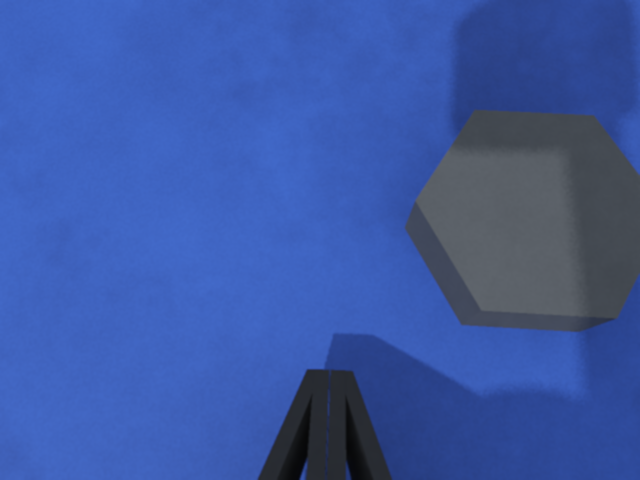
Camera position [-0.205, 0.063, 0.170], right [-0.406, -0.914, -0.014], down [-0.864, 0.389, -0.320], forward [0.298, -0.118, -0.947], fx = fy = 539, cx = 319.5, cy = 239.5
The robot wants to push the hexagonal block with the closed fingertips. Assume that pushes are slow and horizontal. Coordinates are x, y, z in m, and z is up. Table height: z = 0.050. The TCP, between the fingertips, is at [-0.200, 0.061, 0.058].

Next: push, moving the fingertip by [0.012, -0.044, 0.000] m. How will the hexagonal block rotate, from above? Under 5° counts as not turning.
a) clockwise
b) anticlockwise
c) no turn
c

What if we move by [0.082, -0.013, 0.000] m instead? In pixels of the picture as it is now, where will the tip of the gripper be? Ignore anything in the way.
[242, 56]

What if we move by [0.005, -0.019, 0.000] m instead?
[402, 331]
